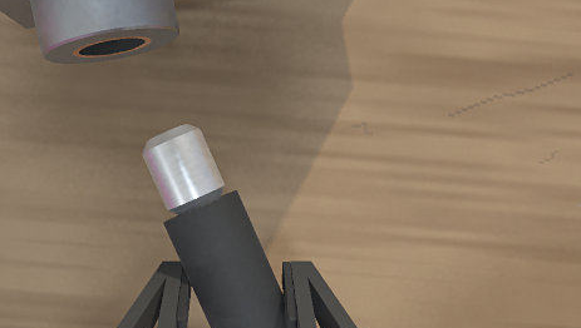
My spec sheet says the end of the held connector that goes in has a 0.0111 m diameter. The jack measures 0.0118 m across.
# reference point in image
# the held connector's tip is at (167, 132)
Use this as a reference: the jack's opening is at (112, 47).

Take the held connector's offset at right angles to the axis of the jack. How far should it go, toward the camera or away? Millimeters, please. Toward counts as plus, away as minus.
-2 mm
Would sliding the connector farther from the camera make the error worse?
No
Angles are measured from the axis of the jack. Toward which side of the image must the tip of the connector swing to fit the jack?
Right
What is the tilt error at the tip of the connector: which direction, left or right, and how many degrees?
Left, 13°
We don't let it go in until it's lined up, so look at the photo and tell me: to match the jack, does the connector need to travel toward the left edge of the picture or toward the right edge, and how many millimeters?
Toward the left edge, 6 mm
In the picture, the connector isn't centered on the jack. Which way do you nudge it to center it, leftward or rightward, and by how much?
Leftward, 6 mm
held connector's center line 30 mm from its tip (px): (236, 288)
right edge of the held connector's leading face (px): (187, 124)
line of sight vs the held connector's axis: 86°
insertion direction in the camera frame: [-0.19, -0.98, -0.08]
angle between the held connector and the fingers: 70°
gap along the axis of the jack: 17 mm
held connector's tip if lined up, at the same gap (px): (131, 140)
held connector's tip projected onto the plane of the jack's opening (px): (147, 37)
